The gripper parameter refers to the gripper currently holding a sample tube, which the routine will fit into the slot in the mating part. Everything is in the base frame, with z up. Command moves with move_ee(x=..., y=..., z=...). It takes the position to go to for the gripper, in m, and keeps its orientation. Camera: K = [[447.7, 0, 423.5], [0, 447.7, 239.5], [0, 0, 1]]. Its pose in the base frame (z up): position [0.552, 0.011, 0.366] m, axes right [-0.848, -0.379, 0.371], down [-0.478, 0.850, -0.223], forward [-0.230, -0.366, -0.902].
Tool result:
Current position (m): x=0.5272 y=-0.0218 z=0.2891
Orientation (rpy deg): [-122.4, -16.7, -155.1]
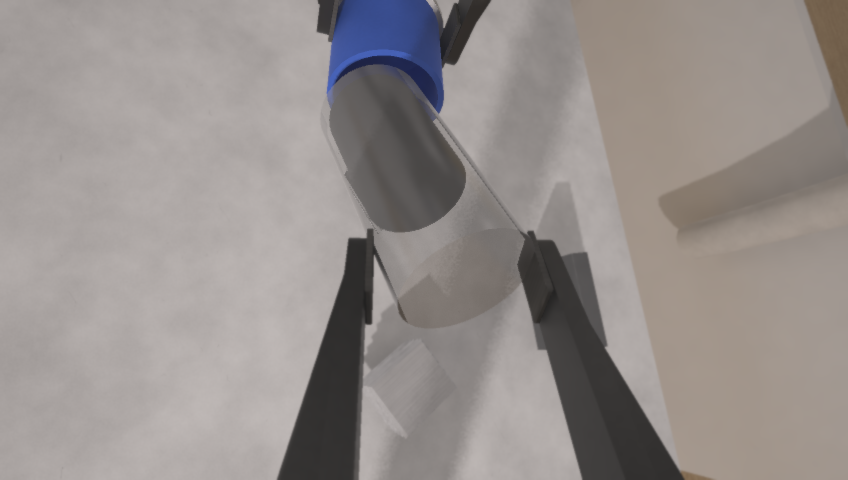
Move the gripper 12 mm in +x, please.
move_ee(x=0.5392, y=-0.0218, z=0.2891)

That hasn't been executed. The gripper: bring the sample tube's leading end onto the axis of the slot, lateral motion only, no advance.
move_ee(x=0.5233, y=-0.0231, z=0.2885)
